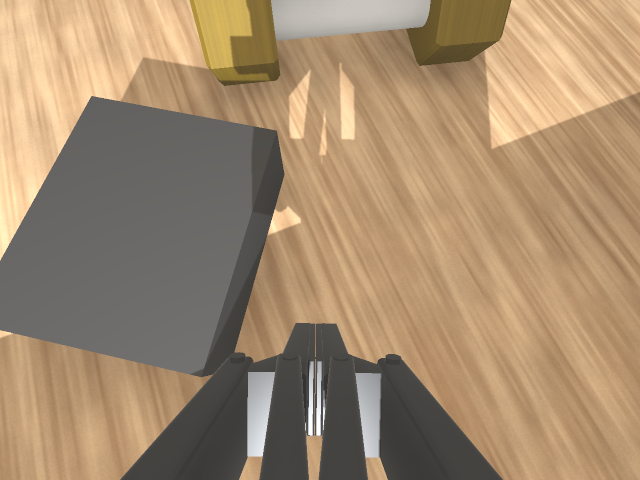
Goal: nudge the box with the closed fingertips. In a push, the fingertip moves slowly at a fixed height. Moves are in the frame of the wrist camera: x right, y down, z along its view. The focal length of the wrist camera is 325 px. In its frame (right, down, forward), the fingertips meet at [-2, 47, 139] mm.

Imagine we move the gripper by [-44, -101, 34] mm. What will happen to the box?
It slides, and turns counterclockwise by about 20° (seen from above).
